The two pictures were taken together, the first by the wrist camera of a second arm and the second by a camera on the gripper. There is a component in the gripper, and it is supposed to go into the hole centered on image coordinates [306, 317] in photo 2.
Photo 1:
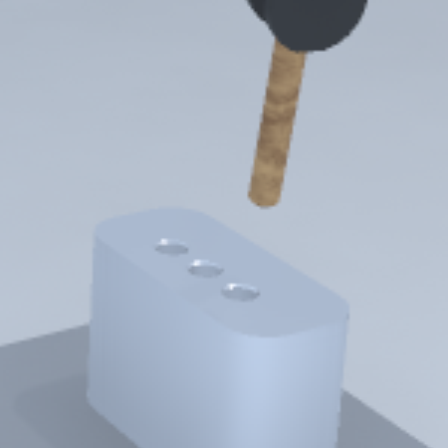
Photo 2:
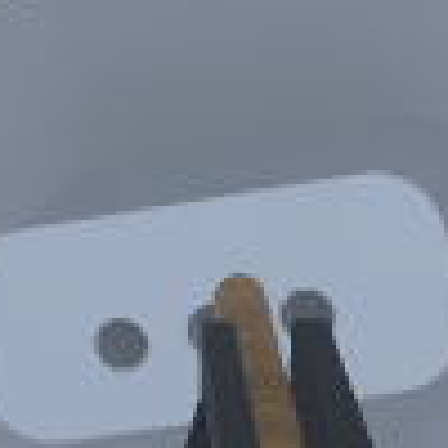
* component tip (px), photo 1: [263, 200]
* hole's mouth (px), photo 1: [240, 292]
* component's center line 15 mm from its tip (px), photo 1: [279, 108]
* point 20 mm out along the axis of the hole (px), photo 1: [250, 155]
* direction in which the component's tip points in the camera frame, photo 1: [-0.13, 0.85, 0.51]
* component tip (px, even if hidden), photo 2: [239, 297]
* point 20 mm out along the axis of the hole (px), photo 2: [269, 379]
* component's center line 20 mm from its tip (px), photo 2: [254, 369]
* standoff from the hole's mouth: 1.15 cm
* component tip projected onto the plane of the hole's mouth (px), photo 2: [262, 265]
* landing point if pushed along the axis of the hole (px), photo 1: [257, 277]
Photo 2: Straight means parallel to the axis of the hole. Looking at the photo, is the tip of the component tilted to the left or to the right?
To the left.
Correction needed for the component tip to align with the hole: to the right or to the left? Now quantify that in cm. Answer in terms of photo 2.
0.39 cm right
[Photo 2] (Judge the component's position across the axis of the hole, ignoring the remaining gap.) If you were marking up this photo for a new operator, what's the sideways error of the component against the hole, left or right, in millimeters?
Left, 3.9 mm
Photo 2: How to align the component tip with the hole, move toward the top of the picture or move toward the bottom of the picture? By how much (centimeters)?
0.44 cm down
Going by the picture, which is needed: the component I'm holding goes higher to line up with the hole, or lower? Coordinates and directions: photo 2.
lower
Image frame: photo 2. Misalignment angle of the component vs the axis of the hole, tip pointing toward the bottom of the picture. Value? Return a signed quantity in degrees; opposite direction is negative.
-1
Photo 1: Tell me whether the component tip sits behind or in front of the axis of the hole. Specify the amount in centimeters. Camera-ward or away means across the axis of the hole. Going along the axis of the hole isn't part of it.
0.55 cm behind
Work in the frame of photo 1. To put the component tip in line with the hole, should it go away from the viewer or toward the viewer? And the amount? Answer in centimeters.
0.55 cm toward
